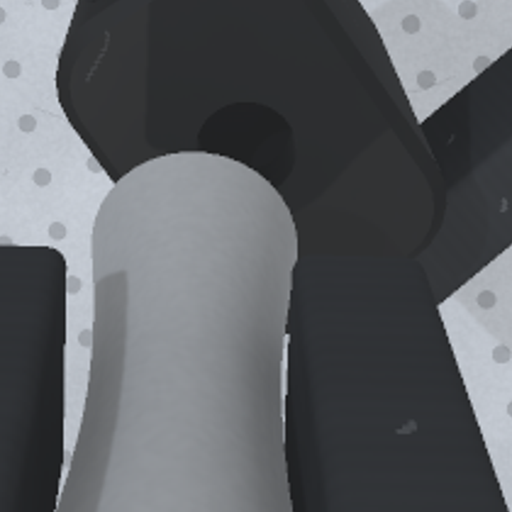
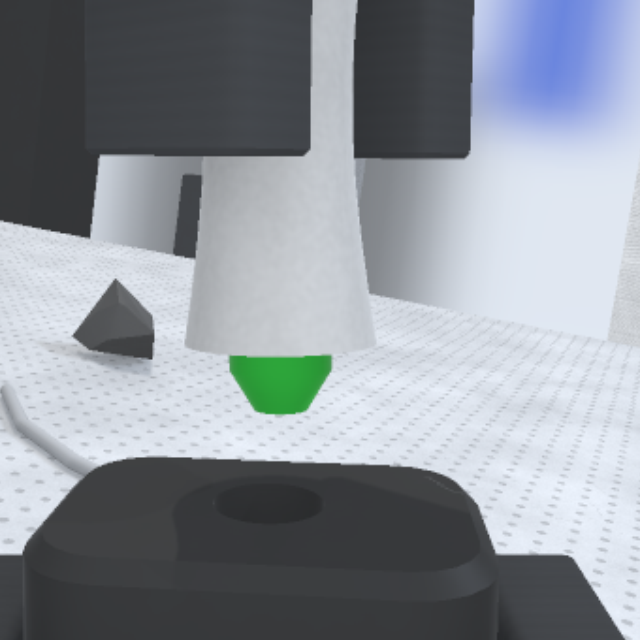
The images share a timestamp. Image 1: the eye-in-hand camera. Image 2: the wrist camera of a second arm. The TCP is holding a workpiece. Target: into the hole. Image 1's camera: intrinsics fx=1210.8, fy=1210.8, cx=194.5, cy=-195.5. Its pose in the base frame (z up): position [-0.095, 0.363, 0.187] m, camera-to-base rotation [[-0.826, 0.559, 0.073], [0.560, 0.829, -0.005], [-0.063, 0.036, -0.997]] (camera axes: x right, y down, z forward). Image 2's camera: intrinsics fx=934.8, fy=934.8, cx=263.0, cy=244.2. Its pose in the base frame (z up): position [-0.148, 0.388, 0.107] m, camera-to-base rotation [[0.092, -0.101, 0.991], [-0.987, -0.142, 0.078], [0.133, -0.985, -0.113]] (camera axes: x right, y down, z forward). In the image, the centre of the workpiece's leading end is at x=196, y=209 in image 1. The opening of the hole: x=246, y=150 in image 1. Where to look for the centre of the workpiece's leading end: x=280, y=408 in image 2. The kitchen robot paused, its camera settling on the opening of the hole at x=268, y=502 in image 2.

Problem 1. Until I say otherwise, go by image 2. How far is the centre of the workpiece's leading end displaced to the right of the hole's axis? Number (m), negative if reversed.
0.0010
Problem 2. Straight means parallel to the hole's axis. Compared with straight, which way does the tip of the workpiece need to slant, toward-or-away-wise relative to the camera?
Away from the camera
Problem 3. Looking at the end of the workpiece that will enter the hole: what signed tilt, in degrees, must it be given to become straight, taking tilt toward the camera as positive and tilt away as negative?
-3°
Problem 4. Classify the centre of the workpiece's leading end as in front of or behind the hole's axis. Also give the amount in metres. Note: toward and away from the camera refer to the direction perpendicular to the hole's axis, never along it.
0.0050 m behind
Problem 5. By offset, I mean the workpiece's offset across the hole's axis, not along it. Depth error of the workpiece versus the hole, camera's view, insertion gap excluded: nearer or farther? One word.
farther
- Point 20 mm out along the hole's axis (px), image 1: x=256, y=263
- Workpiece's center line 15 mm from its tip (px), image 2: x=279, y=240
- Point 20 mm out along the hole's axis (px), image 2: x=271, y=266
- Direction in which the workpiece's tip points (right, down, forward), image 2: [0.01, 1.00, 0.03]
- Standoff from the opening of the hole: 0.0067 m
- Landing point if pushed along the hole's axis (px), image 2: x=280, y=482
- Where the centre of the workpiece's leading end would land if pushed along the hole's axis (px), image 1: x=196, y=174
